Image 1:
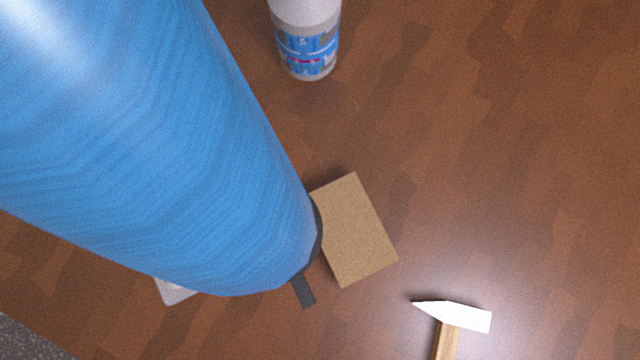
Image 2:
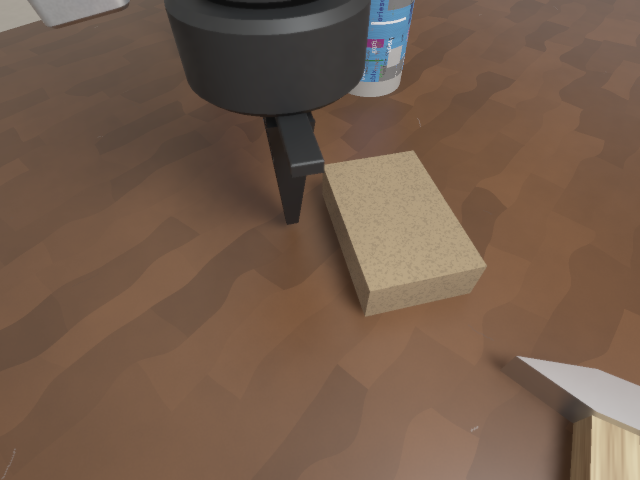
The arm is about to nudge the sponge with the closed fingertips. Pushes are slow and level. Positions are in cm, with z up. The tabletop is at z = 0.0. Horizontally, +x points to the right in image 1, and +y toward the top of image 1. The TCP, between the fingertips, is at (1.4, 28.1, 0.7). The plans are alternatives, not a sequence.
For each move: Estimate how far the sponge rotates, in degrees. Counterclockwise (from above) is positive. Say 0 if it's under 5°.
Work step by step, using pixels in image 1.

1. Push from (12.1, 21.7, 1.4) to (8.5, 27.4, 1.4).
Center of mass: (347, 228)
Path: (387, 294) to (352, 238)
Looking along the push, its line passes 0.1 cm left of the center of mass.
That leaves almost no lever to turn it.
Answer: 0

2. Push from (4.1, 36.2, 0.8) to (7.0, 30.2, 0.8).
Center of mass: (347, 228)
Path: (311, 158) to (338, 212)
Looking along the push, its line passes 0.1 cm right of the center of mass.
That leaves almost no lever to turn it.
Answer: 0

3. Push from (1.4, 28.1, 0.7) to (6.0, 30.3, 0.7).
Center of mass: (347, 228)
Path: (286, 232) to (328, 211)
Looking along the push, its line passes 2.6 cm left of the center of mass.
Pushing on the left turns it clockwise.
Answer: -18

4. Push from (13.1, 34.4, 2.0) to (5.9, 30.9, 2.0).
Center of mass: (347, 228)
Path: (395, 172) to (327, 205)
Looking along the push, its line passes 3.1 cm right of the center of mass.
Pushing on the right turns it counterclockwise.
Answer: 33

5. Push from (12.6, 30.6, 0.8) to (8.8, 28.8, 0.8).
Center of mass: (347, 228)
Path: (388, 208) to (354, 225)
The line of the push goes through the center of mass.
That leaves almost no lever to turn it.
Answer: 0

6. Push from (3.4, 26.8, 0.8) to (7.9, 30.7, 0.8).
Center of mass: (347, 228)
Path: (304, 244) to (345, 208)
Looking along the push, its line passes 1.8 cm left of the center of mass.
Pushing on the left turns it clockwise.
Answer: -23
